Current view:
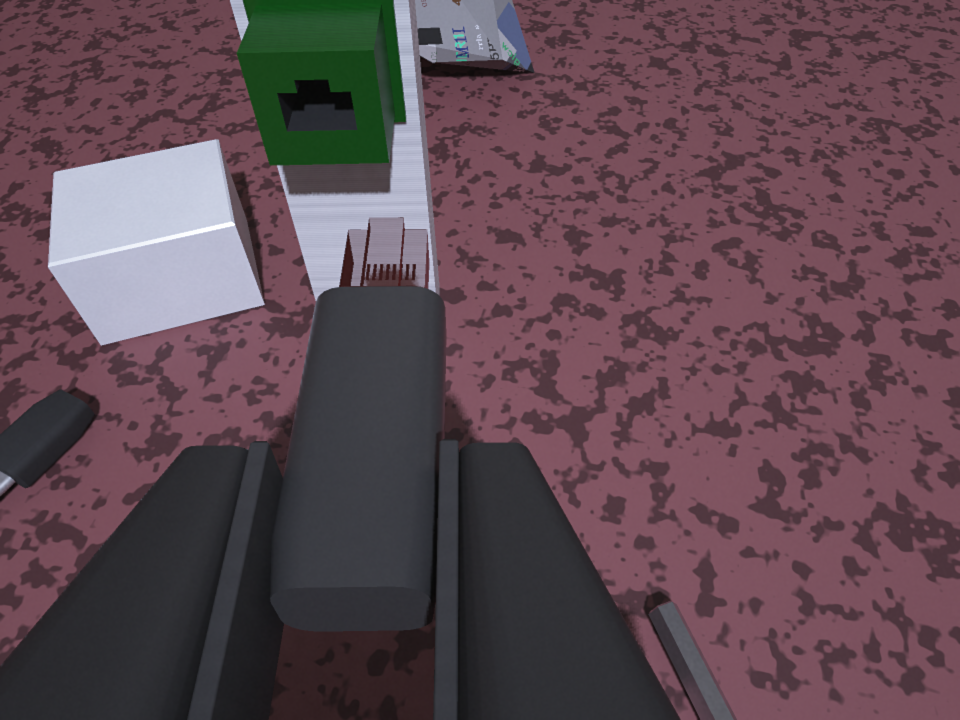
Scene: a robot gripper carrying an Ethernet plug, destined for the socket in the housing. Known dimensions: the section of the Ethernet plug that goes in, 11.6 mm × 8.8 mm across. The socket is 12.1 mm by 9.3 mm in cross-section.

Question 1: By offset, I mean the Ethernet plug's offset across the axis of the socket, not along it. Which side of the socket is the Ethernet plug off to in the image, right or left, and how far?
Right, 14 mm
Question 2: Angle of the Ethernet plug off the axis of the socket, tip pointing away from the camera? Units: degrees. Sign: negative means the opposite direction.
+1
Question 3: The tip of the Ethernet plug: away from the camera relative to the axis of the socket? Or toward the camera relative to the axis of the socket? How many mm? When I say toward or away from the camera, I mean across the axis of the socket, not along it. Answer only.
away, 2 mm
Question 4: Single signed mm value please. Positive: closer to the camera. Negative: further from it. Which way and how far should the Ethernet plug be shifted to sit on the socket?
2
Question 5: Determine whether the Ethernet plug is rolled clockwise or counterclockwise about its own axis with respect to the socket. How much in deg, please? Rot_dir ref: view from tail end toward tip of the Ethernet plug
clockwise, 1°
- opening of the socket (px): [318, 111]
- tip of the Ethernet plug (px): [389, 245]
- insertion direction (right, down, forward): [-0.01, -0.78, 0.63]
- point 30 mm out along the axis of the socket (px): [289, 230]
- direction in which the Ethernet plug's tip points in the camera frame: [-0.02, -0.76, 0.64]
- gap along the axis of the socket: 27 mm
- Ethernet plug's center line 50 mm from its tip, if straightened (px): [357, 565]
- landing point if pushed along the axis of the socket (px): [400, 141]
